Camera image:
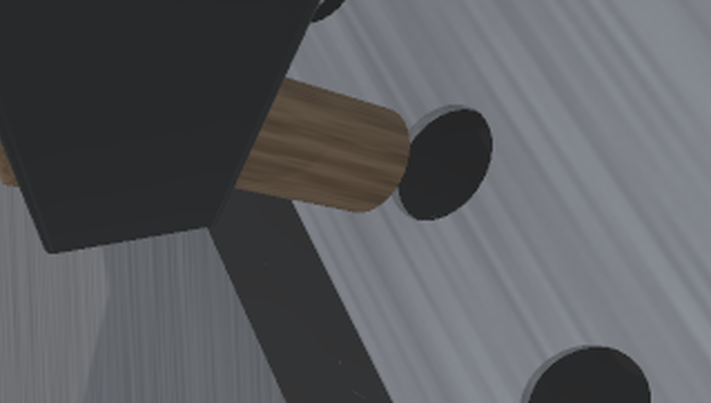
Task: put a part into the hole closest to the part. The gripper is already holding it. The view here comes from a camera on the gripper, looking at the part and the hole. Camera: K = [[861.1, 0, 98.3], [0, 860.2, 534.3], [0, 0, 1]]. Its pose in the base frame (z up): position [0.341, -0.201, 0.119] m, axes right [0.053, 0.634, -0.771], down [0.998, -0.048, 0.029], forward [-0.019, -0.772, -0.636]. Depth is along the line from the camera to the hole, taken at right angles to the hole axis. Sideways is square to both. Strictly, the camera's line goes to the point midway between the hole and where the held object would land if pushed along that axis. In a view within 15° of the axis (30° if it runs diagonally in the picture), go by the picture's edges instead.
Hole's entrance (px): (438, 163)
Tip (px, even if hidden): (371, 162)
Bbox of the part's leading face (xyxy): [338, 113, 408, 208]
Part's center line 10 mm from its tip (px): (309, 146)
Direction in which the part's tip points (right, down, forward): [0.84, -0.06, 0.53]
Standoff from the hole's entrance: 6.7 mm
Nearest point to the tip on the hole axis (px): (406, 148)
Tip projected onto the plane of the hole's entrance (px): (403, 175)
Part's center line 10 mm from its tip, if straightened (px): (319, 139)
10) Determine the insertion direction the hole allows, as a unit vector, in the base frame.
[0.00, 0.00, -1.00]
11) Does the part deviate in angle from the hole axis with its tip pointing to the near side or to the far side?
Near side
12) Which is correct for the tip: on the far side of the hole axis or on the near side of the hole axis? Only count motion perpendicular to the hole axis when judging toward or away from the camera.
Far side
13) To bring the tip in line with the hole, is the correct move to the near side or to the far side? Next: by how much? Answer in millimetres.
3.5 mm to the near side
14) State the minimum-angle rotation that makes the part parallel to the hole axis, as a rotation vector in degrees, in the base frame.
[-7, -1, 0]
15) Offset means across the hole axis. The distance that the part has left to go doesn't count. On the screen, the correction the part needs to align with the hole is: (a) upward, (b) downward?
(a) upward
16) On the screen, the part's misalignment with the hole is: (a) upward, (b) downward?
(b) downward
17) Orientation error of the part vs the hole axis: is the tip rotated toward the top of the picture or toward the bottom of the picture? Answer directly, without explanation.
Up
